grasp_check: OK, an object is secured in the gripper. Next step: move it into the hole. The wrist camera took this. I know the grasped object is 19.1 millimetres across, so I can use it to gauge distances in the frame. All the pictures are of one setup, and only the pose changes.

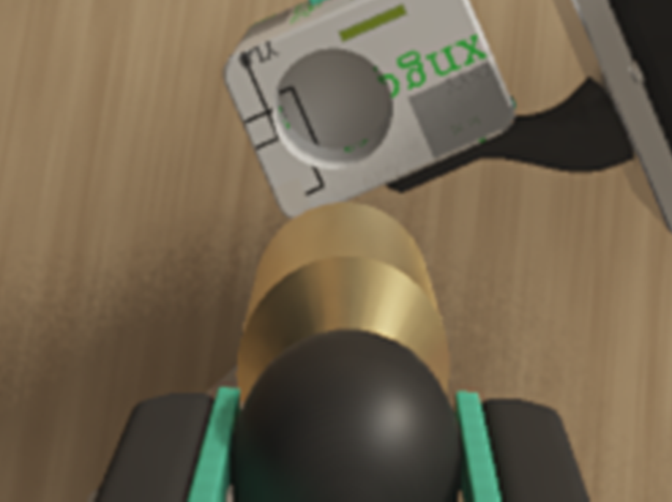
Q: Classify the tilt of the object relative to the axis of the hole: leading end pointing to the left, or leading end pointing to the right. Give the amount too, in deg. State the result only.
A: 1° left
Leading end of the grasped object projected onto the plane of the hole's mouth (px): (349, 142)

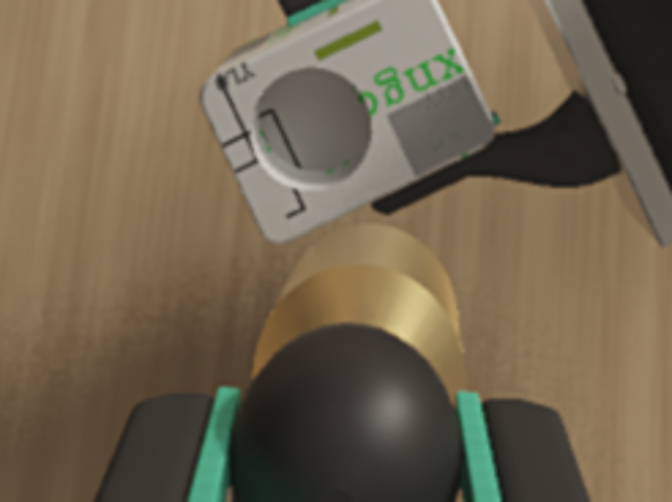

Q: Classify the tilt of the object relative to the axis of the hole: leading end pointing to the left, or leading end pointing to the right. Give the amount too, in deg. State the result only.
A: 4° right
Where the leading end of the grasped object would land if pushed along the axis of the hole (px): (371, 173)

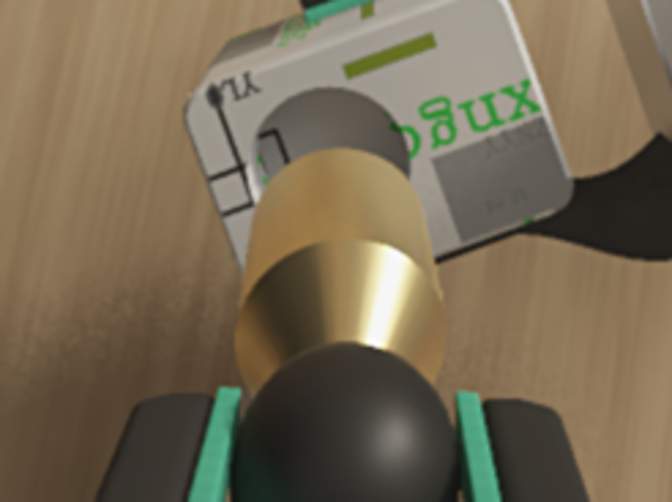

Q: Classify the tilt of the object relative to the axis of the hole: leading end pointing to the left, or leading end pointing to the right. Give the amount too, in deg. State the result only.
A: 3° left
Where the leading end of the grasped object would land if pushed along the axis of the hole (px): (341, 188)

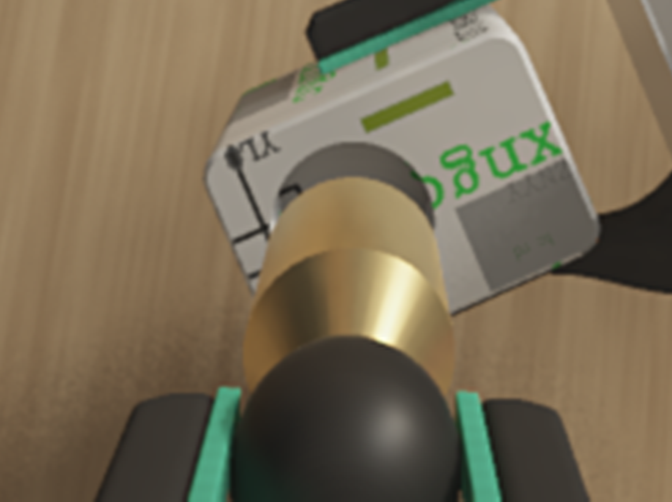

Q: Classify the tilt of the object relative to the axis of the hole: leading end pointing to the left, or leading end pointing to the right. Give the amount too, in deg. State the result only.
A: 0°
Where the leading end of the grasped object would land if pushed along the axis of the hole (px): (353, 223)
